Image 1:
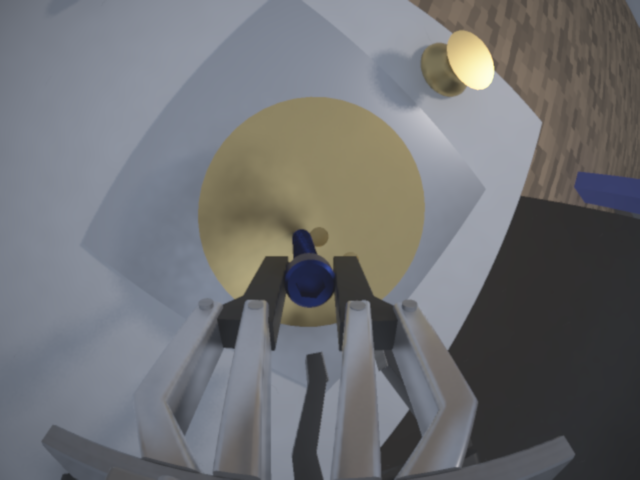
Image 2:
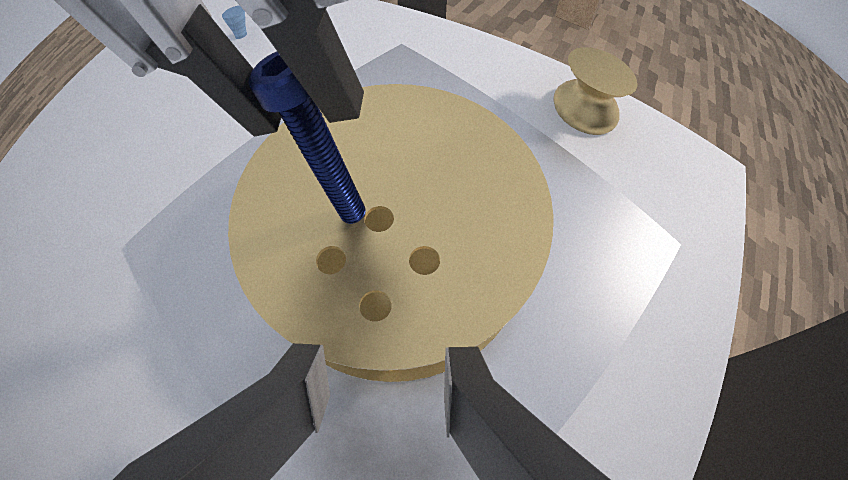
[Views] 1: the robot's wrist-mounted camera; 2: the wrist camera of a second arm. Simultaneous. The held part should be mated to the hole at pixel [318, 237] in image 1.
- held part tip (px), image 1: [301, 238]
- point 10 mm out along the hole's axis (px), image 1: [322, 240]
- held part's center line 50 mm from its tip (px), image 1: [306, 261]
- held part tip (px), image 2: [353, 212]
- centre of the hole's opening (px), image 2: [379, 218]
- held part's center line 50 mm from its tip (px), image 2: [311, 133]
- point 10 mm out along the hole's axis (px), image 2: [377, 206]
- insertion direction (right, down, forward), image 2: [-0.02, 0.44, 0.90]
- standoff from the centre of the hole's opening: 2.5 mm
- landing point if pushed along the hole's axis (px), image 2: [353, 215]
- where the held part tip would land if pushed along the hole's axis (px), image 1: [301, 237]

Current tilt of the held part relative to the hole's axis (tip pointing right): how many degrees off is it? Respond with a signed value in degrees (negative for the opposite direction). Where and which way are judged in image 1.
+9

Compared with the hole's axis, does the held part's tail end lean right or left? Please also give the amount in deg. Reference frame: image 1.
left, 9°

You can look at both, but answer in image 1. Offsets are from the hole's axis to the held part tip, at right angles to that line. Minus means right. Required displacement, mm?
-11.2 mm
